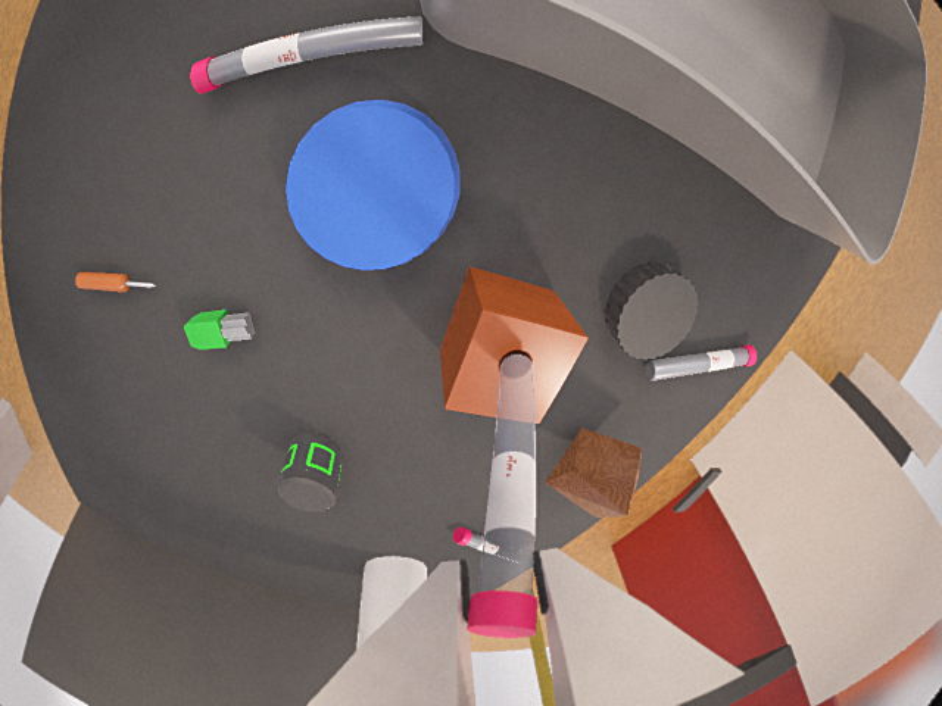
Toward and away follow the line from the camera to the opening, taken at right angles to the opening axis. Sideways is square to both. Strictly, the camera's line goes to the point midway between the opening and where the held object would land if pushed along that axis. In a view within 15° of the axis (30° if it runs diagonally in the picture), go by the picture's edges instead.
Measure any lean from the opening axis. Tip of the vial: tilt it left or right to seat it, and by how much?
Left by 13°

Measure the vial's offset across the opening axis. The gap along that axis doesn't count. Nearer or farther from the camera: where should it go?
farther

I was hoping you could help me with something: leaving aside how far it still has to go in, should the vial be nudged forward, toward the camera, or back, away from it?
back

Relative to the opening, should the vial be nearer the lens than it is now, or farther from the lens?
Farther
